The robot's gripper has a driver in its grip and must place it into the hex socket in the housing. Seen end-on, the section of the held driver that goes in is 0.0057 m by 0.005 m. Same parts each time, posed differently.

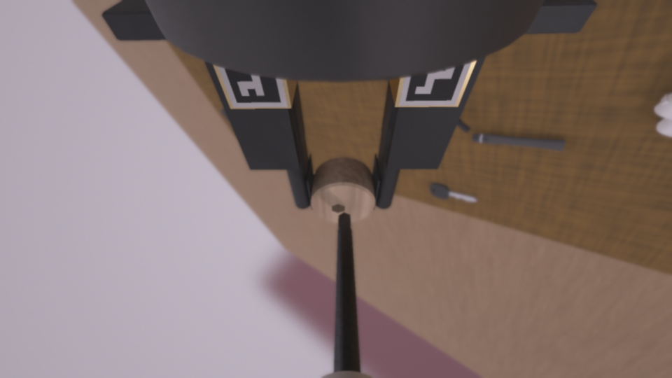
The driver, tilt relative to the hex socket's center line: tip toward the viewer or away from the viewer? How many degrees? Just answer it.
away, 22 degrees
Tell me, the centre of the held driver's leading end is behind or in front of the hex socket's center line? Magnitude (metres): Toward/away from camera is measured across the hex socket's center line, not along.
in front, 0.0001 m
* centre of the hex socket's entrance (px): (338, 208)
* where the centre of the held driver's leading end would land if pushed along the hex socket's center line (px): (344, 208)

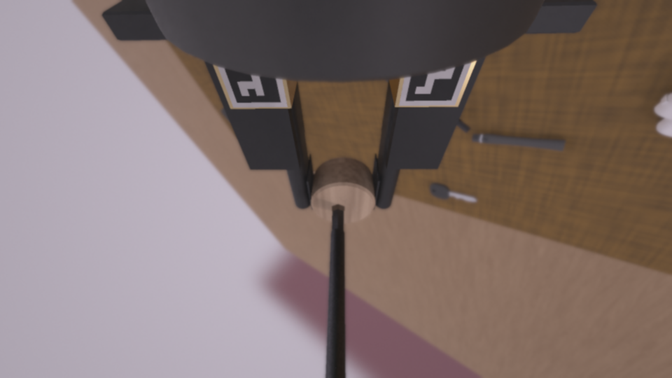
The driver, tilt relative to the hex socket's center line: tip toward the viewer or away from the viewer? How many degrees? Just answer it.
0 degrees
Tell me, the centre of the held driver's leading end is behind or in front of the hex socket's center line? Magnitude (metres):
0.0000 m
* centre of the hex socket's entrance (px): (338, 208)
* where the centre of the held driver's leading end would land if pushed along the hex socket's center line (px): (338, 208)
